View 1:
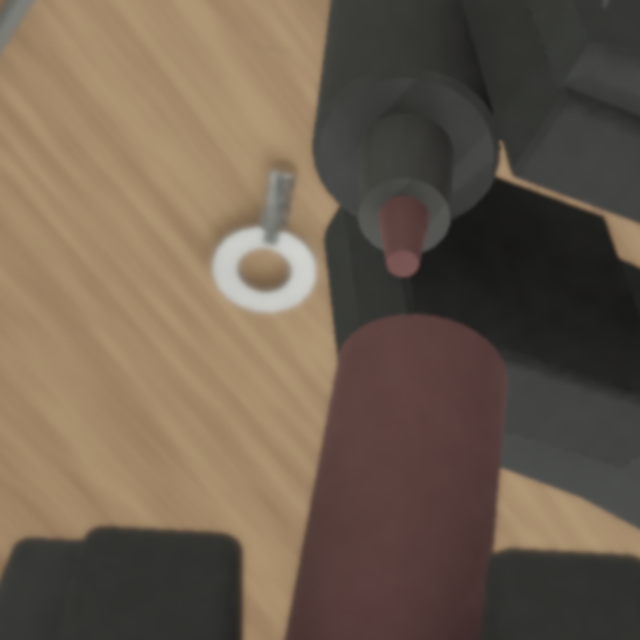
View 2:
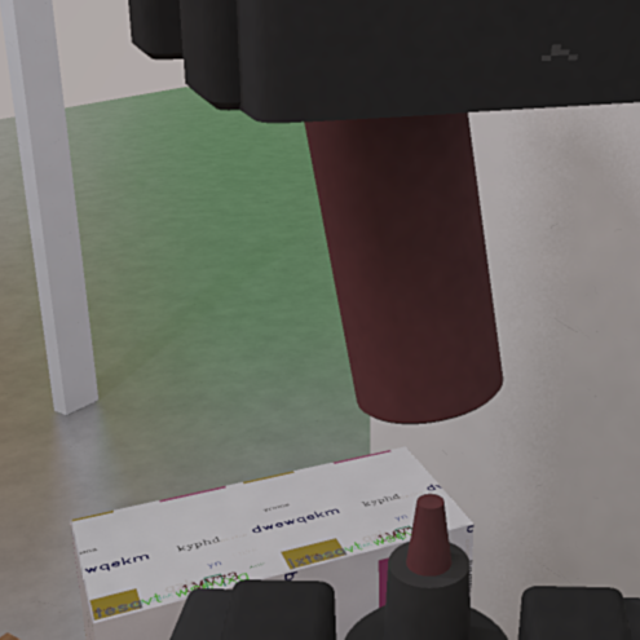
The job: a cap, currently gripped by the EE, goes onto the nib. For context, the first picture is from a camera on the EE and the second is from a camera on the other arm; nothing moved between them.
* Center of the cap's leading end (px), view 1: [422, 371]
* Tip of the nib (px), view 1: [402, 263]
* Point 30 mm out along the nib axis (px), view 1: [392, 585]
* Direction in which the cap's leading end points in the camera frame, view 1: [0.12, -0.63, 0.77]
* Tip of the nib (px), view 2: [430, 501]
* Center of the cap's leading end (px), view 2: [430, 391]
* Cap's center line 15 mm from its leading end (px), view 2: [399, 198]
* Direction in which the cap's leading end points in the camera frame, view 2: [0.14, 0.93, 0.33]
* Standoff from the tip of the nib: 11 mm
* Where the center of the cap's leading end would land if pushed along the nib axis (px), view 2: [427, 513]
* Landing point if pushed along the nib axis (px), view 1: [423, 275]
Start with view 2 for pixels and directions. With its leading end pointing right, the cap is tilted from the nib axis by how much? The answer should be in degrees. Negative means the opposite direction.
9
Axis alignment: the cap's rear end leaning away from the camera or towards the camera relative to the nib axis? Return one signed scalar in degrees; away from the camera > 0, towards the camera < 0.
1
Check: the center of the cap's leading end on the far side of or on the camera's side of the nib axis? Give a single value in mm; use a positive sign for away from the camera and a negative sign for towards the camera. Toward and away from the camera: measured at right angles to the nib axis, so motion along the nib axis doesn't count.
-2
